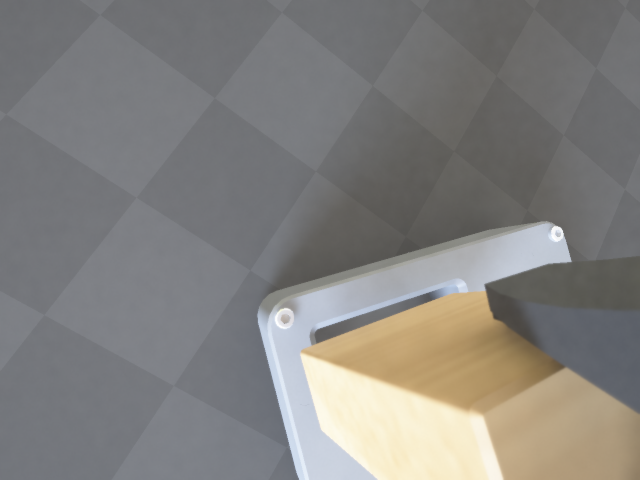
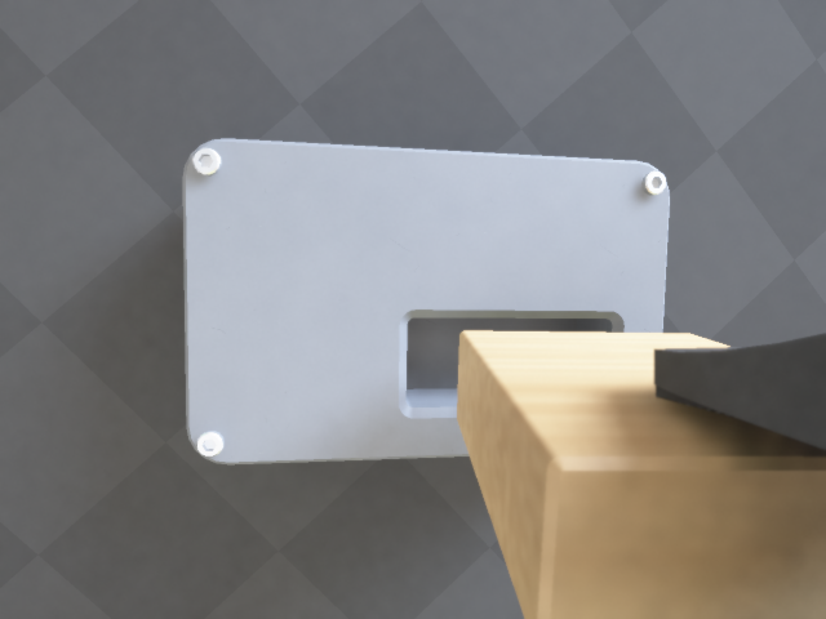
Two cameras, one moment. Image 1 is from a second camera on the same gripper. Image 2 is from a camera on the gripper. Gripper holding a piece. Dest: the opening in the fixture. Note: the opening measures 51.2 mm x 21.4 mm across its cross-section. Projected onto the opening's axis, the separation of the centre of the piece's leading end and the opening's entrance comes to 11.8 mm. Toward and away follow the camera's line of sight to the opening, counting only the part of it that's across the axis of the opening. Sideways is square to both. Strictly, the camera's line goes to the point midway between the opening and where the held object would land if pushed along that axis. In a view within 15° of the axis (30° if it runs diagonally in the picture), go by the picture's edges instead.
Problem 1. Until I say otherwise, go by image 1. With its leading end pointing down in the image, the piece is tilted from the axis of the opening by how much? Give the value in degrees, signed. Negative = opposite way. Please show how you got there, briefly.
Leading end at (393, 354)
50 mm back along its center line: (580, 393)
If it were straight, that would be at (565, 435)
The difference has a component of 45.7 px up in the image
At about 7.41 px/mm, that's 45.7 / 7.41 = 6.2 mm
Its back end leans asin(6.2 / 50) = 7° that way, so its leading end points down in the image
Answer: +7
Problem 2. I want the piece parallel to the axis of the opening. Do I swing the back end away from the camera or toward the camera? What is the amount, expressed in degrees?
1 degree toward
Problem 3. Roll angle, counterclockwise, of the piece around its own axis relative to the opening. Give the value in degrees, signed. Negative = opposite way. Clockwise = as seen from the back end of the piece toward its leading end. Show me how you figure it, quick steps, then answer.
Across its leading end, its midline runs from (383, 321) to (404, 388)
Matched to the opening, that would run from (383, 321) to (404, 388)
So it's rolled about 0°
Answer: 0
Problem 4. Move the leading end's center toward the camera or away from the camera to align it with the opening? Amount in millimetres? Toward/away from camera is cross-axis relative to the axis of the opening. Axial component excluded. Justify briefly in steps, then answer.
Image 1: leading end at (393, 354), opening at (401, 339)
Image 2: leading end at (572, 377), opening at (514, 363)
Let g be the gap along the axis, d the offset away from image 1's camera, and s the offset downward in image 1
s ≈ 4.8 mm
In image 1 it looks -0.7 mm out along the axis: 0.5 g + 0.87 d - 0.04 s = -0.7
In image 2 it looks 12.1 mm out along the axis: 0.38 g - 0.91 d + 0.18 s = 12.1
Solving: g = 11.9 mm, d = -7.4 mm
Answer: 7.4 mm away
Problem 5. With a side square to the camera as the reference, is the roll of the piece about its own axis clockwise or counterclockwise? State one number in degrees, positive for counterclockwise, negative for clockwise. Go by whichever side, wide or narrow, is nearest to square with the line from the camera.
+29
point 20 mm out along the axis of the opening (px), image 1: (439, 353)
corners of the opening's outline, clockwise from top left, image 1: (314, 331), (460, 283), (477, 346), (333, 404)
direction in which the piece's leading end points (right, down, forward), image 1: [-0.34, 0.19, 0.92]
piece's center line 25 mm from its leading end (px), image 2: (630, 421)
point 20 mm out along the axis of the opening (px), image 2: (550, 382)
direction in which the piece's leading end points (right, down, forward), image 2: [-0.04, -0.15, 0.99]
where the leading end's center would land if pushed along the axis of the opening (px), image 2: (549, 366)
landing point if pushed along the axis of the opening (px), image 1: (375, 346)
